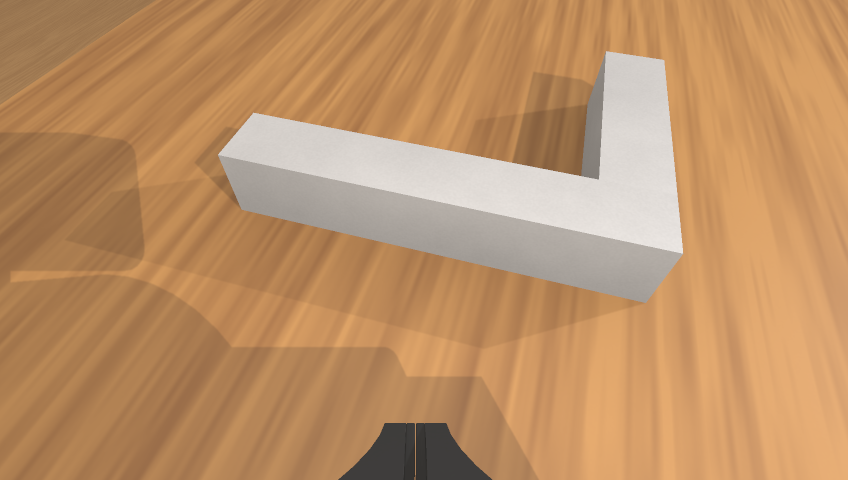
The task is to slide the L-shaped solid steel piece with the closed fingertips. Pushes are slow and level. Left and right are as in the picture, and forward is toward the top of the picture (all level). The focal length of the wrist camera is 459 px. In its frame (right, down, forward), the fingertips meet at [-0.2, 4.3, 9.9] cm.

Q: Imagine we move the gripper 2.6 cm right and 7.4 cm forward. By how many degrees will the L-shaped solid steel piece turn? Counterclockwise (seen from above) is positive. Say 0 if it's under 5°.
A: 0

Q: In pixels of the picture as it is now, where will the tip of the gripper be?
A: [499, 193]
